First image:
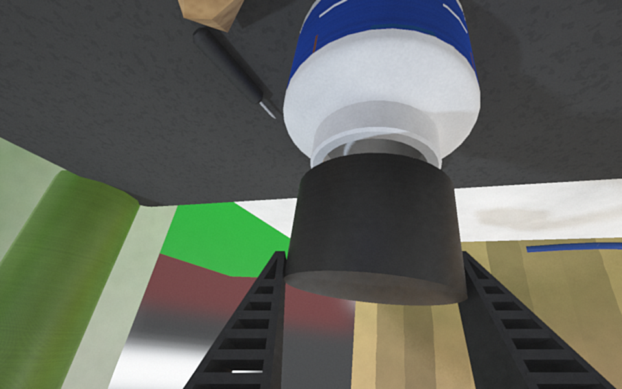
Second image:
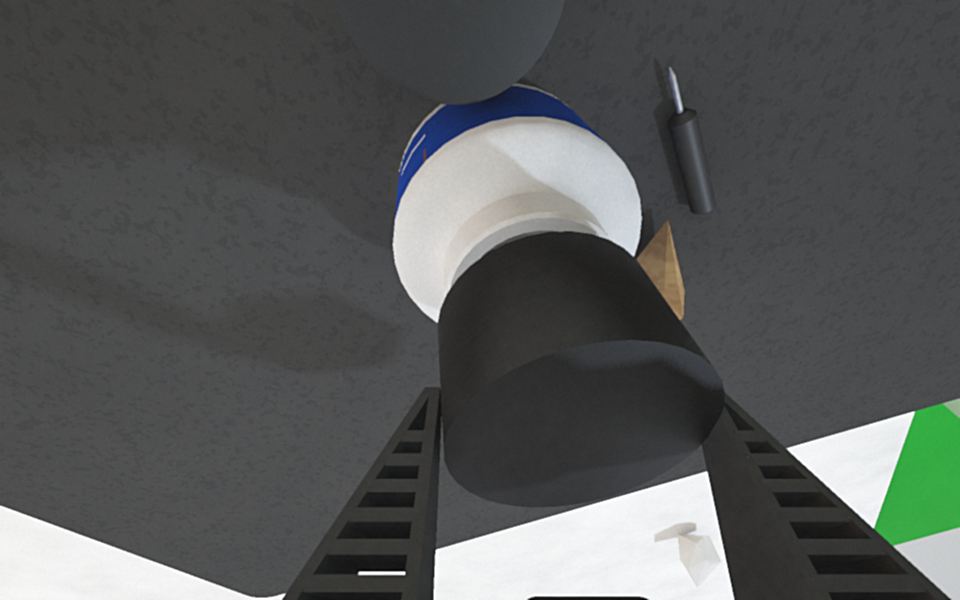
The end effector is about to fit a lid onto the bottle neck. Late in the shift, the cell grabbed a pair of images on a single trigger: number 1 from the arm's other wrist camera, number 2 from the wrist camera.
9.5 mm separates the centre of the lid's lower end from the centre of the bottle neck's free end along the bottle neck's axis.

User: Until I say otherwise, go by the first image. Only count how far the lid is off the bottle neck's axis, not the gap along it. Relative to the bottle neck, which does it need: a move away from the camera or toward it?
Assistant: away
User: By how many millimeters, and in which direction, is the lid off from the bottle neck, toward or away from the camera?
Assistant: 0.6 mm toward the camera
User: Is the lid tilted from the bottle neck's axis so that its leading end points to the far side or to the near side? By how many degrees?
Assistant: 0°
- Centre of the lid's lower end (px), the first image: (372, 196)
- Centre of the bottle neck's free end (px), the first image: (372, 171)
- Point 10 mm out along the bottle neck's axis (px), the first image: (371, 198)
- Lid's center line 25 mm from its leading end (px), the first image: (369, 277)
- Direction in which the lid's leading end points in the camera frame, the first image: [0.12, -0.89, 0.44]
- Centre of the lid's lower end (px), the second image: (544, 324)
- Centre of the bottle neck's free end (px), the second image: (535, 295)
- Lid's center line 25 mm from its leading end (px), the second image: (577, 421)
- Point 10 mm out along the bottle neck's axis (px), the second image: (544, 323)
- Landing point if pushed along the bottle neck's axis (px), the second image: (534, 297)
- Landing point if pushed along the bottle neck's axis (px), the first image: (372, 170)
